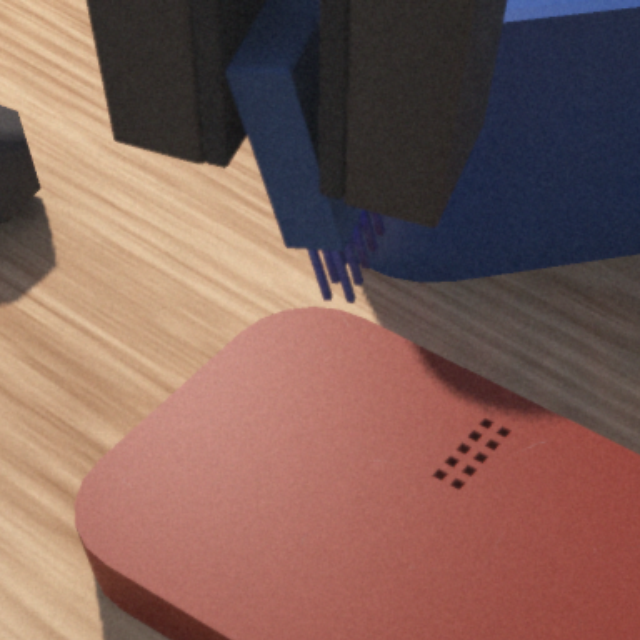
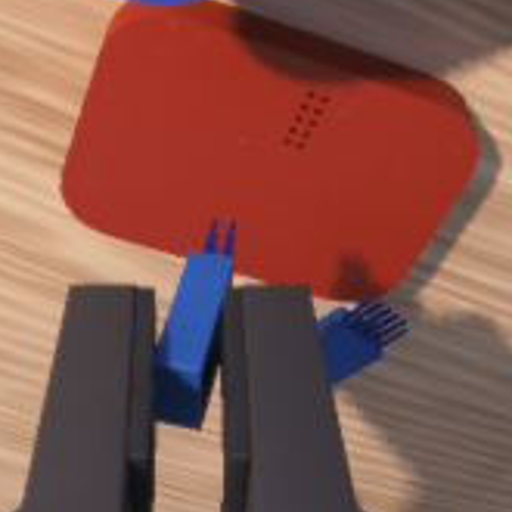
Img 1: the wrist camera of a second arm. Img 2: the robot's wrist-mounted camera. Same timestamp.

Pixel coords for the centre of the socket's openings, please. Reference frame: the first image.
(472, 453)
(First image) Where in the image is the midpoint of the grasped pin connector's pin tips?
(355, 265)
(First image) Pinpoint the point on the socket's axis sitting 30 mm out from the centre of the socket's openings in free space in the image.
(476, 258)
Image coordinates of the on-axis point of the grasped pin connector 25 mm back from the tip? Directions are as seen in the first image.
(291, 46)
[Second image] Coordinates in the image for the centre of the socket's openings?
(306, 122)
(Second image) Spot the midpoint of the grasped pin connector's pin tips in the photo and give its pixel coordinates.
(223, 247)
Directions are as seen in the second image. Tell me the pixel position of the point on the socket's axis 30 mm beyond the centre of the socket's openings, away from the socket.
(310, 243)
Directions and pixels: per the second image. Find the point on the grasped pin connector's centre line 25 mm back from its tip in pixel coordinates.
(181, 383)
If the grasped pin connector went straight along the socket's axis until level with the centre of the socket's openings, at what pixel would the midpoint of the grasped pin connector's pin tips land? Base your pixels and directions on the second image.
(232, 133)
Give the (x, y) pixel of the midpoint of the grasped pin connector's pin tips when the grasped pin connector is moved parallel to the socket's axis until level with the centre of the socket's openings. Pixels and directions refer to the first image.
(369, 449)
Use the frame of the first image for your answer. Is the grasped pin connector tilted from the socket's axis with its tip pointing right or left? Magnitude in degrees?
Right, 10°
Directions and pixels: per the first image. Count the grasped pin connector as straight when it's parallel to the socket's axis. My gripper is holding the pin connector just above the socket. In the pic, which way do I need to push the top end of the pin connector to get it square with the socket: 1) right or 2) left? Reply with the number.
1
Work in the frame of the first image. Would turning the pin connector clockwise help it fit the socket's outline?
Yes.
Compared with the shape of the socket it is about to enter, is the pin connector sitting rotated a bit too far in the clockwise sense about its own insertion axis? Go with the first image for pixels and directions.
No
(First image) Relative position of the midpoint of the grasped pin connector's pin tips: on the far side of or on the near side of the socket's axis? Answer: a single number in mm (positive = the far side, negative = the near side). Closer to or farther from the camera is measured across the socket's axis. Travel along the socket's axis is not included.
0.9
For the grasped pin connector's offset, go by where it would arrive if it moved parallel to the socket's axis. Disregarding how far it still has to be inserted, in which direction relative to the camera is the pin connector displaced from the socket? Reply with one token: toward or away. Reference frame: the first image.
away
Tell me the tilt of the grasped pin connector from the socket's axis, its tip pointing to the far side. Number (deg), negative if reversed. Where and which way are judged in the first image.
0
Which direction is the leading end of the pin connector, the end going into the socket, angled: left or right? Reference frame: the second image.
right
